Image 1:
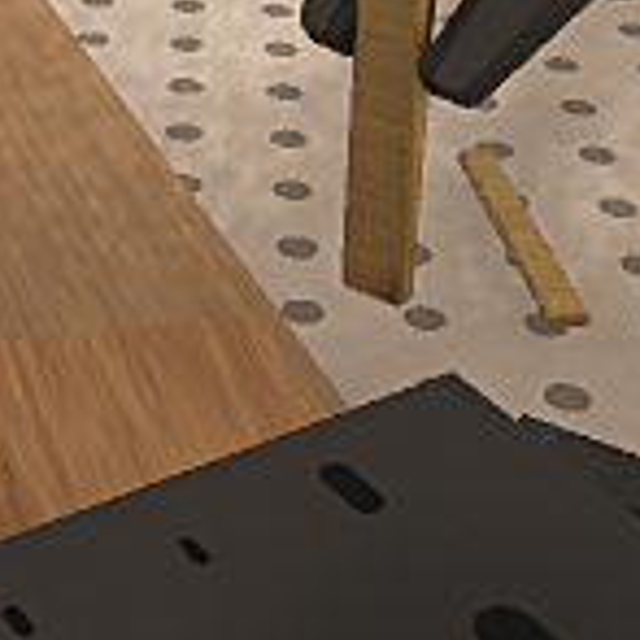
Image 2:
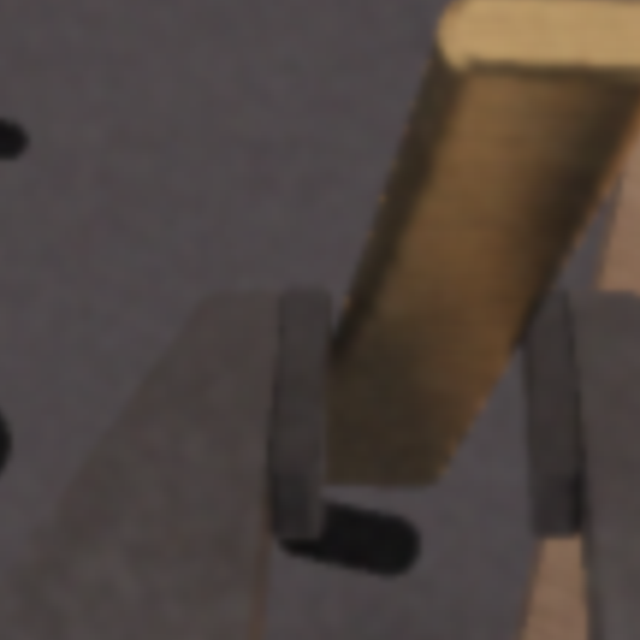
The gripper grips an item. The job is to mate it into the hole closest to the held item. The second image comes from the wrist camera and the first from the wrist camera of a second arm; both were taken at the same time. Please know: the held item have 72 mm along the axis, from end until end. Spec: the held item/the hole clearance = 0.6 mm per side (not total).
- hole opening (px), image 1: (351, 487)
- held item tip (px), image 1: (376, 293)
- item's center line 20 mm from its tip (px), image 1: (387, 127)
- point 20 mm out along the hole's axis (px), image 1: (372, 354)
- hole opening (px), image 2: (346, 536)
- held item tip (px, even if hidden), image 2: (368, 461)
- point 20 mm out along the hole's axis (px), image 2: (338, 461)
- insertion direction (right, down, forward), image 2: [0.00, 0.53, 0.85]
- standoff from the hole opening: 27 mm
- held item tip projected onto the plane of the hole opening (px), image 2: (375, 561)
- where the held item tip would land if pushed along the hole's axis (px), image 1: (348, 473)

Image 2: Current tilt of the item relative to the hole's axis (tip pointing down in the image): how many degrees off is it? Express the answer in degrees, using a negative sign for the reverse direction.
-2

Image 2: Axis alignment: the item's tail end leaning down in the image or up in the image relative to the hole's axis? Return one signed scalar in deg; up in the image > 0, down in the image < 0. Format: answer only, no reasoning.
-2

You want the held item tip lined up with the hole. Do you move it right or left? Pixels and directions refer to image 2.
left

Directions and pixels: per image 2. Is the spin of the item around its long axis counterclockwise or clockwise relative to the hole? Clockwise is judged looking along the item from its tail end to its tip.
counterclockwise

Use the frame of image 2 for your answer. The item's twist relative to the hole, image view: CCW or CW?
CCW

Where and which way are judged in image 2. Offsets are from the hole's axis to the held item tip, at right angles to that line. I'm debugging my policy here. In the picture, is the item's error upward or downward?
Downward

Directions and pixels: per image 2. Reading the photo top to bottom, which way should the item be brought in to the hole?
Toward the top

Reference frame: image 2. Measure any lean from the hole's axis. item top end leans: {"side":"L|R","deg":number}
{"side":"R","deg":7}

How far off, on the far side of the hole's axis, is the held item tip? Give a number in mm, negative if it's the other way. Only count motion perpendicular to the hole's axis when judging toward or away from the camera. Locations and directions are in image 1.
3
